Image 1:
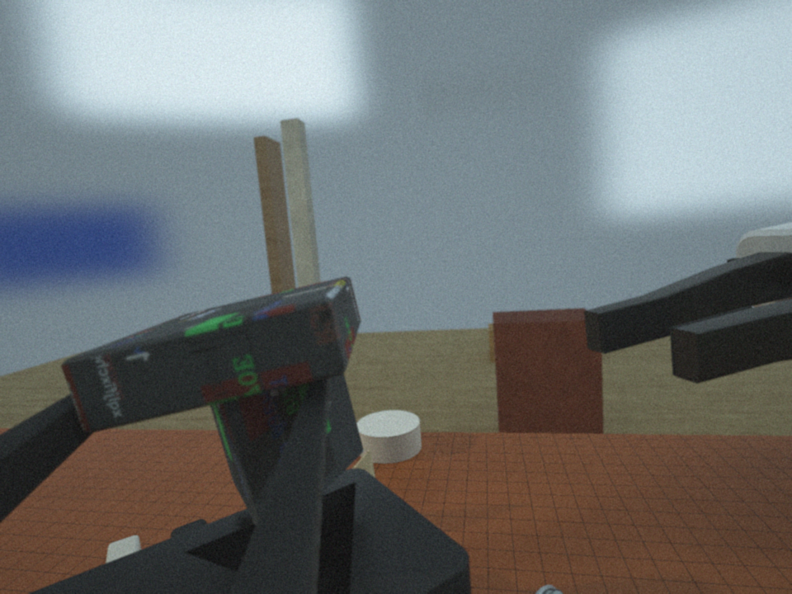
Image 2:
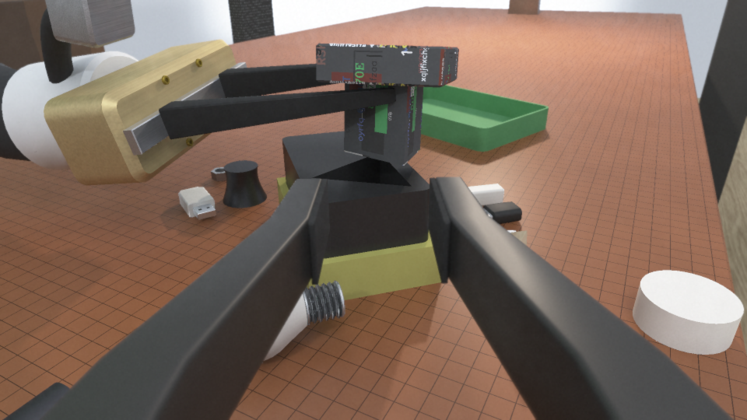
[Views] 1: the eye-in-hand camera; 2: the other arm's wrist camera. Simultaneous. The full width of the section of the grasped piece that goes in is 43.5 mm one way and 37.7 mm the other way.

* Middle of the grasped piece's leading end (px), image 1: (290, 488)
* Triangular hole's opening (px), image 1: (297, 539)
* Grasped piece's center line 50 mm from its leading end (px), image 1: (243, 325)
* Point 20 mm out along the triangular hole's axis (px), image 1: (289, 470)
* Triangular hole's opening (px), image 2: (367, 171)
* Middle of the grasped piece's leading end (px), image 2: (389, 155)
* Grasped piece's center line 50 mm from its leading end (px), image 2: (392, 56)
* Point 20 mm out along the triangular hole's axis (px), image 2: (367, 135)
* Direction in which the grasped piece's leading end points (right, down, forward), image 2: [-0.03, 0.95, 0.30]
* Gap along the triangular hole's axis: 8.8 mm
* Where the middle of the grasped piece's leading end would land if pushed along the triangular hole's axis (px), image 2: (389, 170)
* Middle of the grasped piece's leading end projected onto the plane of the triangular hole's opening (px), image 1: (293, 515)
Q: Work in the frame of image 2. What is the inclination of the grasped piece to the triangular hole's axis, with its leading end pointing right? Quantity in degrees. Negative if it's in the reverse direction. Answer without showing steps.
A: -2
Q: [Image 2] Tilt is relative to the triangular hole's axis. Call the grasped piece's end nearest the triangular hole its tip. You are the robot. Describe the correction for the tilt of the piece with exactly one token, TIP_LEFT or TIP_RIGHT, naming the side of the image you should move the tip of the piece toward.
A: TIP_RIGHT
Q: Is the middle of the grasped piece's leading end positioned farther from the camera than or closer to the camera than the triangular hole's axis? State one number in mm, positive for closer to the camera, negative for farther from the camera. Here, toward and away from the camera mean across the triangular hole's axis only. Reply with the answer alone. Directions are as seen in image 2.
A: -0.5
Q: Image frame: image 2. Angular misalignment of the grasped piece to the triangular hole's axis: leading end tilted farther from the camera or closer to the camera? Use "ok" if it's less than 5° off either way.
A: Closer
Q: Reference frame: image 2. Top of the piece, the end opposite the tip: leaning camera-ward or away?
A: Away
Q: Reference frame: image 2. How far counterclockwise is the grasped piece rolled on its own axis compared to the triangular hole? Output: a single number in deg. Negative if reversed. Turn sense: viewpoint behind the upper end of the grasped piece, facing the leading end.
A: -32
